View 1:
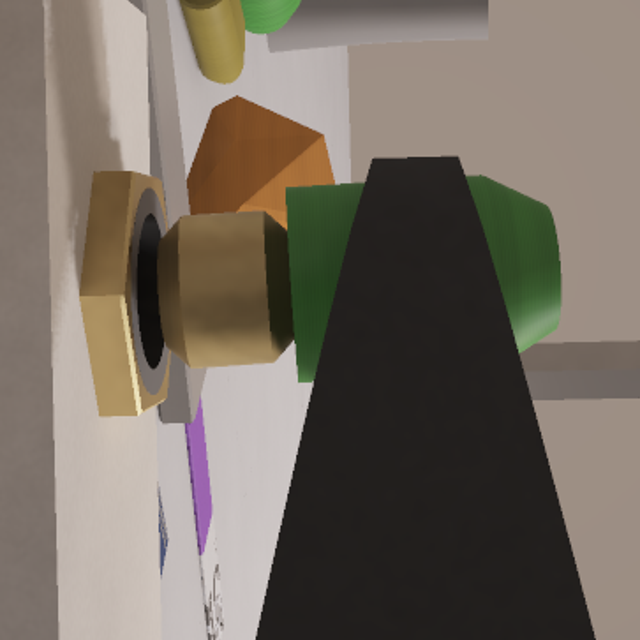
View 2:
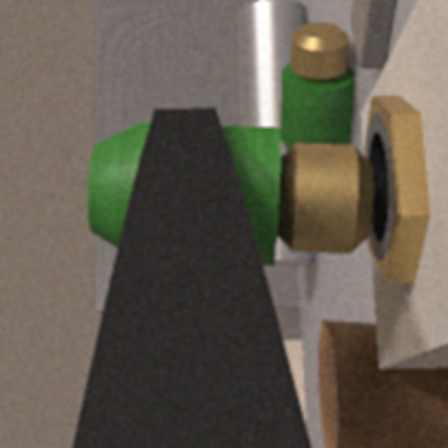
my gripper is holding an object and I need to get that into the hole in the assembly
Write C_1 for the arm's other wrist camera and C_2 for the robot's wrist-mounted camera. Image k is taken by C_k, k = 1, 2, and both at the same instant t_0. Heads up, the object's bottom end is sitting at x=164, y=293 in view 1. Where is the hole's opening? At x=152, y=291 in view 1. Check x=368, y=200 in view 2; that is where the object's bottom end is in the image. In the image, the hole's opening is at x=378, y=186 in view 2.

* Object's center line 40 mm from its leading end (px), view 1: x=526, y=269
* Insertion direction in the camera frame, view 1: [-1.00, 0.03, 0.02]
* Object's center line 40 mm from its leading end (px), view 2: x=111, y=189
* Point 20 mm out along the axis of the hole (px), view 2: x=248, y=190
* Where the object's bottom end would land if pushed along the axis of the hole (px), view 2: x=379, y=200
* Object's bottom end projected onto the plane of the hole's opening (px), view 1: x=148, y=294
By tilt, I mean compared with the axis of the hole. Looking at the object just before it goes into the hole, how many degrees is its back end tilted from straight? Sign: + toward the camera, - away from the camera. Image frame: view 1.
-5°
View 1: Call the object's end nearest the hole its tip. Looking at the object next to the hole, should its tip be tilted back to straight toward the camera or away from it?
Its tip should be tilted back away from the camera.
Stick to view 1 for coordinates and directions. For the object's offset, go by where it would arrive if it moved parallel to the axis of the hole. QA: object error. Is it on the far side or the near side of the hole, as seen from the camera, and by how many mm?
Near side, 2.2 mm
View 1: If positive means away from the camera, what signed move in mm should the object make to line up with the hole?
+2.2 mm
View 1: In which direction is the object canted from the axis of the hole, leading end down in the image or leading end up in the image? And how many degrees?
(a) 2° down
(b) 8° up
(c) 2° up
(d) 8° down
a
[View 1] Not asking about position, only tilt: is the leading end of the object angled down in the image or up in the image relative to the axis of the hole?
Down
